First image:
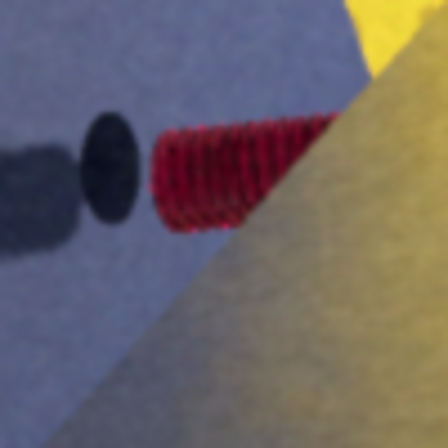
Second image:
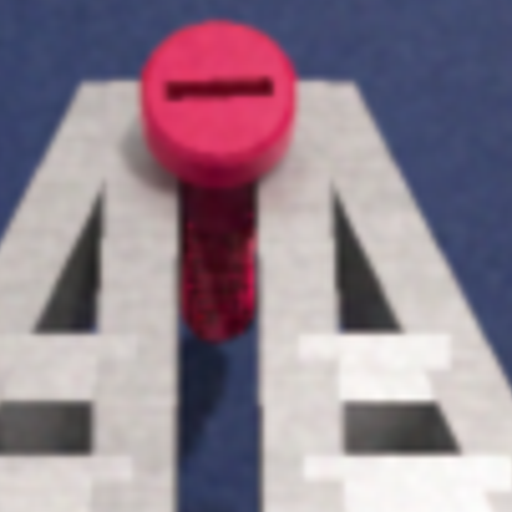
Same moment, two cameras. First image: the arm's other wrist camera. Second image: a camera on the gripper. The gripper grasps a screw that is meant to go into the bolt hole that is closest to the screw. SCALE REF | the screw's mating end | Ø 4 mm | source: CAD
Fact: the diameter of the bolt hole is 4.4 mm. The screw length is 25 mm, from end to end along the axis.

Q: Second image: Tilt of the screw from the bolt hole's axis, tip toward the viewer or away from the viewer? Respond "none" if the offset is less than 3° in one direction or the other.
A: toward
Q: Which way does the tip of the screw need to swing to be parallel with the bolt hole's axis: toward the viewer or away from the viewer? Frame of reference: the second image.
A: away
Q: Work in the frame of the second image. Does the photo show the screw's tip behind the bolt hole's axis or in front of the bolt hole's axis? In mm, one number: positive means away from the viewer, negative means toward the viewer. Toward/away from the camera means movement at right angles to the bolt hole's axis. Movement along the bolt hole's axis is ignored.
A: -1.2
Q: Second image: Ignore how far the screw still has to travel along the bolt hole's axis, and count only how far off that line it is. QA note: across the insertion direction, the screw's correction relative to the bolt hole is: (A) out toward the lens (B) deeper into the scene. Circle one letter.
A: B
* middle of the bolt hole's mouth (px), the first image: (111, 168)
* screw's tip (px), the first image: (170, 182)
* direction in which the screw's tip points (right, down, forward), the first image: [-0.95, 0.11, 0.30]
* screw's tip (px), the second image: (216, 308)
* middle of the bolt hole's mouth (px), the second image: (218, 304)
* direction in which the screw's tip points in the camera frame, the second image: [0.00, 0.64, 0.77]
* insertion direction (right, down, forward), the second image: [0.00, 0.53, 0.85]
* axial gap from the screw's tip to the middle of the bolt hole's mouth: 3.2 mm
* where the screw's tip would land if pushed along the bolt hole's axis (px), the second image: (216, 326)
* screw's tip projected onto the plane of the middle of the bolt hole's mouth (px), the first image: (96, 184)
